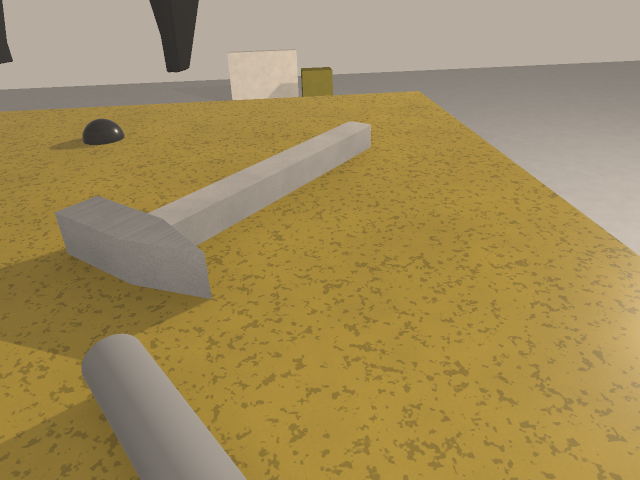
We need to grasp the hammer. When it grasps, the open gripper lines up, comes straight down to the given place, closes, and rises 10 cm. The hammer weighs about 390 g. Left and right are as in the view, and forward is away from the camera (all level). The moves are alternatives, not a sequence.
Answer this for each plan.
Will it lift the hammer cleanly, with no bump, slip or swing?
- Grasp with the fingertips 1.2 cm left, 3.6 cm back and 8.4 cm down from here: No
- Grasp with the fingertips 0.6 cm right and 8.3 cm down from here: Yes
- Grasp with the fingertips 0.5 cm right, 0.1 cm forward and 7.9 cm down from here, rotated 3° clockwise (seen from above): Yes
